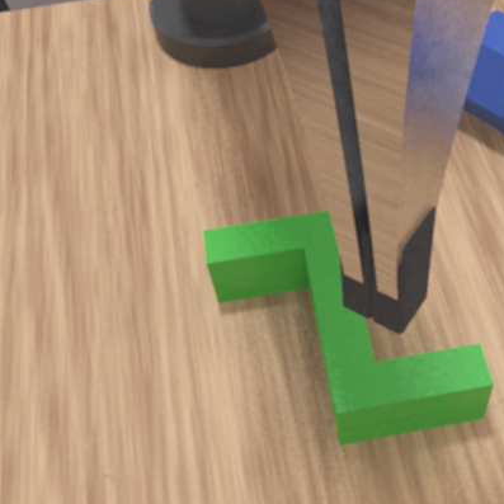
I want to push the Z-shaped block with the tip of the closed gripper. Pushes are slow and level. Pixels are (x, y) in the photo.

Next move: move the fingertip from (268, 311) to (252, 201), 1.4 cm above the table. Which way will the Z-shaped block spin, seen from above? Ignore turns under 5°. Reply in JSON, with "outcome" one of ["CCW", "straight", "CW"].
{"outcome": "CW"}
